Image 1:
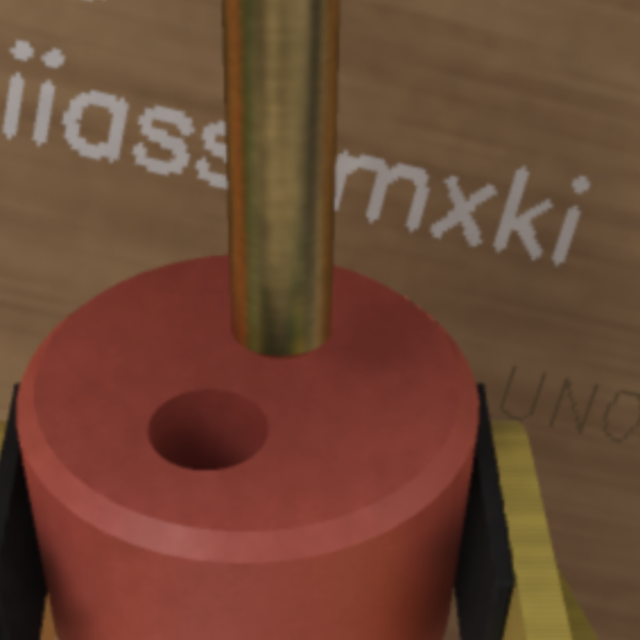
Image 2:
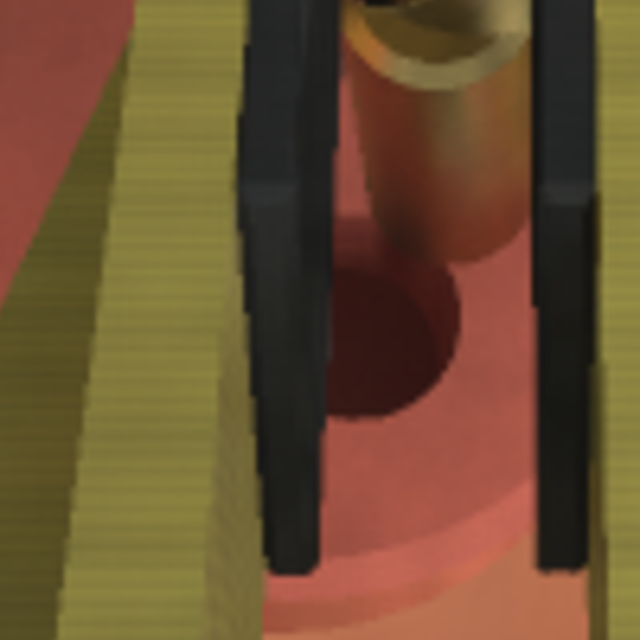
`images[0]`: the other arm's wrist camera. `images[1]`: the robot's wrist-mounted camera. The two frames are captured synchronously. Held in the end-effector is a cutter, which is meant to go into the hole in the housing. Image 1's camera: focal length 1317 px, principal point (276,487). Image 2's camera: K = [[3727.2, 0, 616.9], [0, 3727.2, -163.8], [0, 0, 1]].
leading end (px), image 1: (281,336)
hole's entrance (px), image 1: (208,428)
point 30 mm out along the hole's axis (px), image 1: (194,135)
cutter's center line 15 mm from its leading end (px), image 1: (281,175)
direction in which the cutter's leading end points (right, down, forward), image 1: [0.00, 0.78, 0.63]
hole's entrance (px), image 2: (357,316)
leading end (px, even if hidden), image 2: (451,187)
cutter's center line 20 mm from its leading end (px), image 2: (444,83)
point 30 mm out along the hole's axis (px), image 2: (384,222)
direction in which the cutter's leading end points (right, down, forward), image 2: [-0.03, 0.33, 0.94]
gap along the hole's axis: 10.6 mm
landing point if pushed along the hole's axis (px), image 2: (438,221)
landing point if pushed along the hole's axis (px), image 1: (280,427)
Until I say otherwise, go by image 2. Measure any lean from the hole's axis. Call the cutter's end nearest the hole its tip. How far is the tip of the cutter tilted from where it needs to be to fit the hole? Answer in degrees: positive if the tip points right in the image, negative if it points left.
+5°
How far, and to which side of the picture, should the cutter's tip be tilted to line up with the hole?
5° to the left
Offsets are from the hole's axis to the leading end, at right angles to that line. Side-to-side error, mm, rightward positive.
4.3 mm
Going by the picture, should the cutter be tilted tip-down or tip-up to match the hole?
tip-up
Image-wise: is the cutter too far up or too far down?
Too far up
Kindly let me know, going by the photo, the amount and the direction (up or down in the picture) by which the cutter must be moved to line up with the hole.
Down, 5.1 mm
